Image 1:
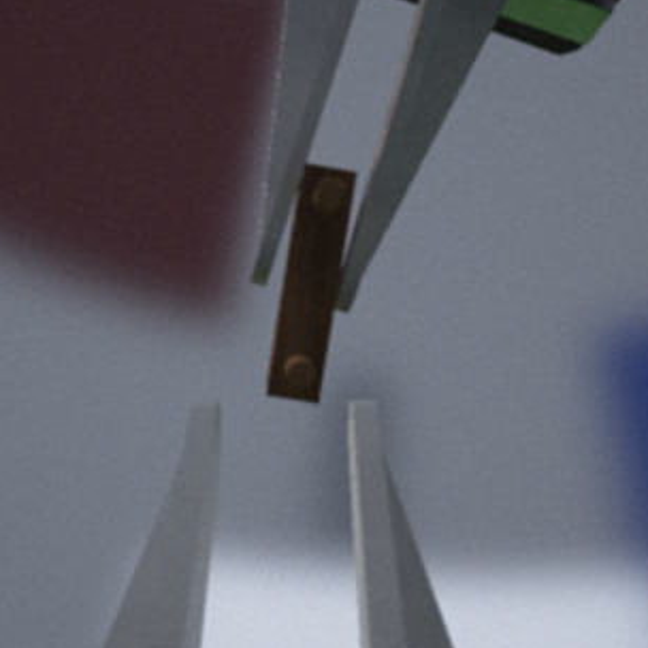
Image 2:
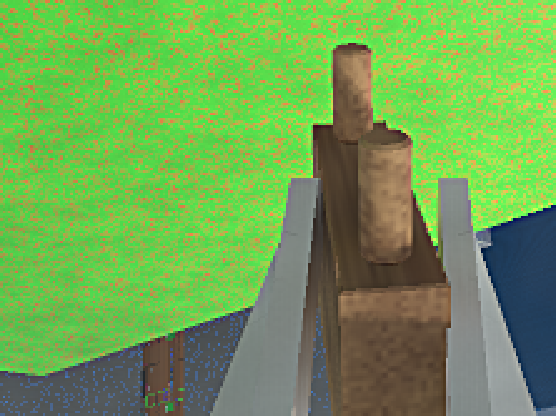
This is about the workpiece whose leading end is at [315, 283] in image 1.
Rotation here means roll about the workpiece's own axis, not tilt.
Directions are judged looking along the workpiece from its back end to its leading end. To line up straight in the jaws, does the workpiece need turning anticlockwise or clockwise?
Anticlockwise

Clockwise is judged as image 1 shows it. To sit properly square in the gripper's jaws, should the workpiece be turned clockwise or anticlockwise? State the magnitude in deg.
Clockwise, 9 degrees

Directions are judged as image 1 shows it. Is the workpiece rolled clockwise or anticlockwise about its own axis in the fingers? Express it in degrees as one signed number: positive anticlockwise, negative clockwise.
9

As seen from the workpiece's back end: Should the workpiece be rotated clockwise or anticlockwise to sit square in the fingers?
Anticlockwise
